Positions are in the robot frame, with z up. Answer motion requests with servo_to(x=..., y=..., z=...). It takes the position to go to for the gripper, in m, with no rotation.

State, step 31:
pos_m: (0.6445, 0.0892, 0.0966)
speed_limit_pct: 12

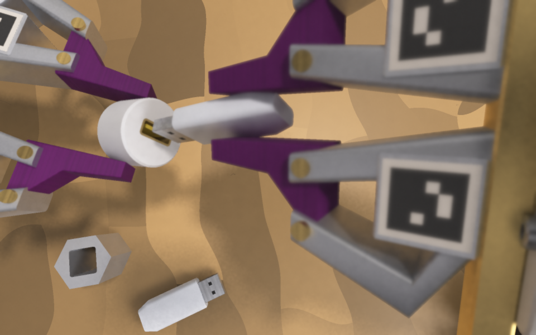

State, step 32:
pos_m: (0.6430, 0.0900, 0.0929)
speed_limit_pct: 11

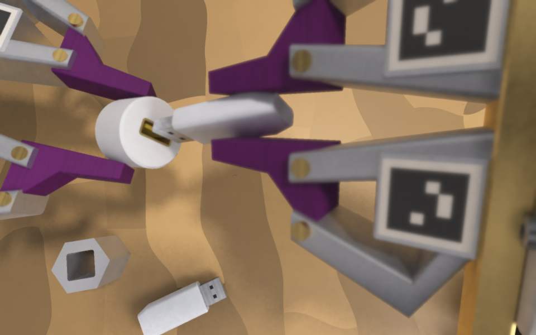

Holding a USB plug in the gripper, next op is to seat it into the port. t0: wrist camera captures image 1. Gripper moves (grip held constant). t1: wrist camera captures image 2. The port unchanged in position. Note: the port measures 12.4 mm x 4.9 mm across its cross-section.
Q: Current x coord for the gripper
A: 0.6430 m
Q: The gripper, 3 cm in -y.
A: servo_to(x=0.6430, y=0.0600, z=0.0929)
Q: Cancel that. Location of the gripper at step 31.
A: (0.6445, 0.0892, 0.0966)
